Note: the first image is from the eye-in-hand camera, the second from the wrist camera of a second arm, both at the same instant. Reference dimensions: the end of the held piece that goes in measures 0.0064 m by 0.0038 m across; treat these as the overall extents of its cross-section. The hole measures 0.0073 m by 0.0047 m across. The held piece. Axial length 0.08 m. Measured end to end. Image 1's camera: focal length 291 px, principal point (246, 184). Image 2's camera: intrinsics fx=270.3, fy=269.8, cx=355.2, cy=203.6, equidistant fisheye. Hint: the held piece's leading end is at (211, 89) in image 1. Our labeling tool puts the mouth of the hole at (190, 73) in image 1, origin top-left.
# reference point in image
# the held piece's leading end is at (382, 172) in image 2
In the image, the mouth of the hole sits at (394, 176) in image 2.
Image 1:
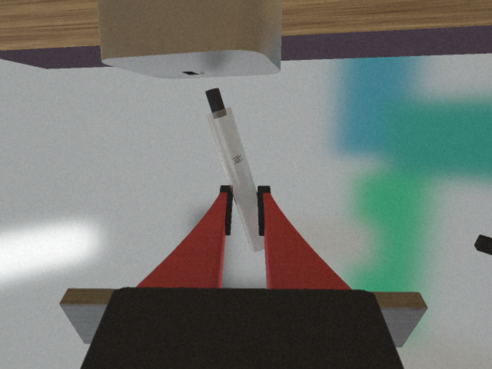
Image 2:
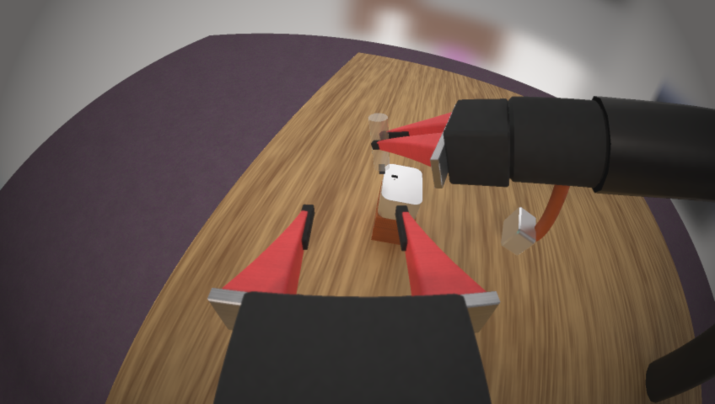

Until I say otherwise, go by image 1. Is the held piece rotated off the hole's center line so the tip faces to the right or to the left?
Left
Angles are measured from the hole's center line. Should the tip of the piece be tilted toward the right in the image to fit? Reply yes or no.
yes
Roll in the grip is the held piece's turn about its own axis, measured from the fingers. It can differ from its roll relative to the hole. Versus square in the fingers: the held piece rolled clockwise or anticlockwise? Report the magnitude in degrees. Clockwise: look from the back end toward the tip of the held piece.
Unclear from this view: probably between 3° anticlockwise and 36° anticlockwise. A closer look or another angle would help.
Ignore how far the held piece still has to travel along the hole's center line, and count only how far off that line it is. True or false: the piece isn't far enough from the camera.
False
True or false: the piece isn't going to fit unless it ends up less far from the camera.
True
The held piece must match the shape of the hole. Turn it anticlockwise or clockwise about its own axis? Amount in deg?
Hard to tell from this view: probably between 24° clockwise and 8° anticlockwise. A closer look or another angle would help.
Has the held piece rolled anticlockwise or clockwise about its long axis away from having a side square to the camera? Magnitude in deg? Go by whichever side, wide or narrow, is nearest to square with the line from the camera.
Unclear from this view: somewhere between 4° anticlockwise and 37° anticlockwise. A closer look or another angle would help.
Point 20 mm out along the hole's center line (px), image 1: (191, 123)
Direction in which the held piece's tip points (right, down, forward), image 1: [-0.29, -0.92, -0.26]
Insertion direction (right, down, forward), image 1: [0.01, -0.98, -0.20]
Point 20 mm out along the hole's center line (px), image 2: (398, 162)
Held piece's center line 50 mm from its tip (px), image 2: (379, 141)
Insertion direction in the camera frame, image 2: [-0.08, 0.67, 0.74]
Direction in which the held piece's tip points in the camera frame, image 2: [0.12, 0.47, 0.87]
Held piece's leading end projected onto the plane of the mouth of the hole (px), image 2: (381, 175)
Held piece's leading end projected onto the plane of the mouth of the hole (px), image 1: (211, 78)
